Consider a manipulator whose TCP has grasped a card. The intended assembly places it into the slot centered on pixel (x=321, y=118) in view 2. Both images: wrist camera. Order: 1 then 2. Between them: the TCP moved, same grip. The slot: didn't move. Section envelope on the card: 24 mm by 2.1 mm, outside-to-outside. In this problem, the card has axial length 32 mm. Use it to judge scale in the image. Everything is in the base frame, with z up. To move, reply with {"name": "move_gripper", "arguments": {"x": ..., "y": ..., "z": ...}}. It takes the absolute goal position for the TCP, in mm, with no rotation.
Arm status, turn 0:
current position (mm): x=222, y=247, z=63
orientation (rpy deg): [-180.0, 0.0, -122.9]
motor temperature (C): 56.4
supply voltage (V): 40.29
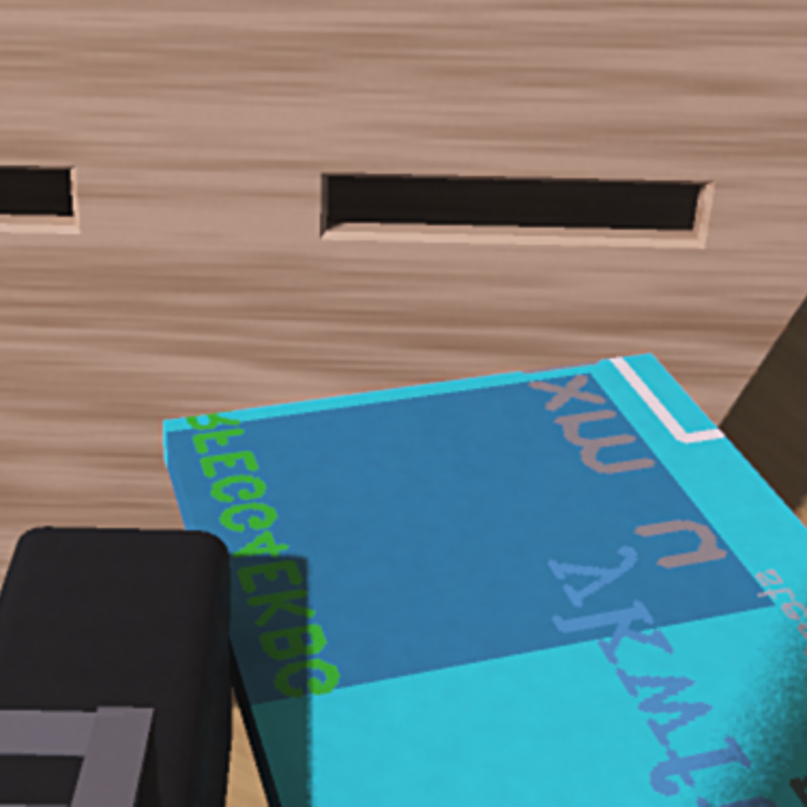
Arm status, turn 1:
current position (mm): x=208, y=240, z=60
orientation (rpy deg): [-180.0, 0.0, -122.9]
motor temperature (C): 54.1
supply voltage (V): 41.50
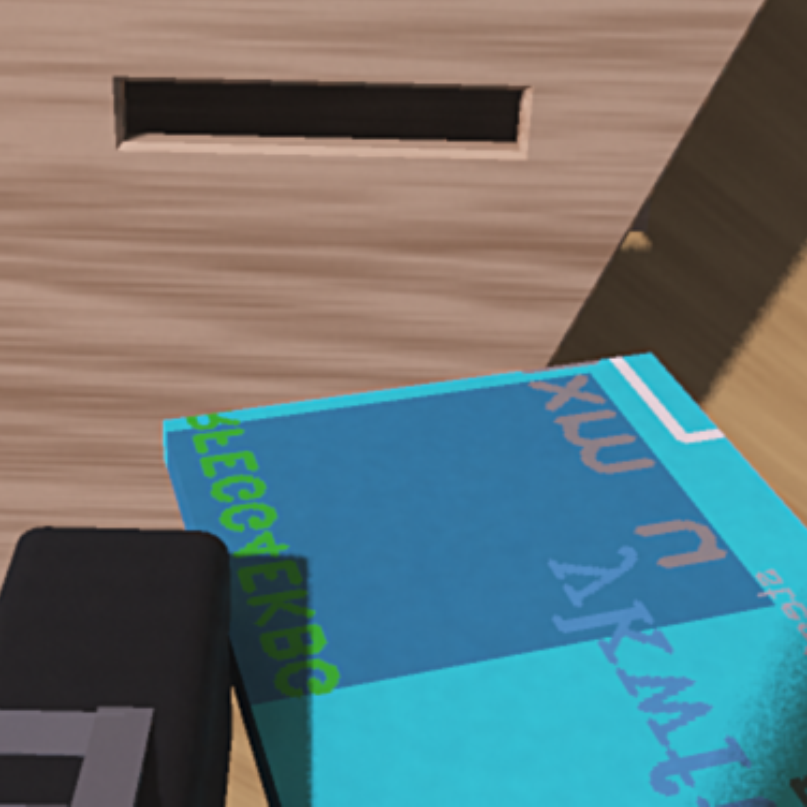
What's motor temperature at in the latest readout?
54.1 C
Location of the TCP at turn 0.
x=222, y=247, z=63
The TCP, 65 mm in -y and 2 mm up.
{"name": "move_gripper", "arguments": {"x": 208, "y": 175, "z": 62}}
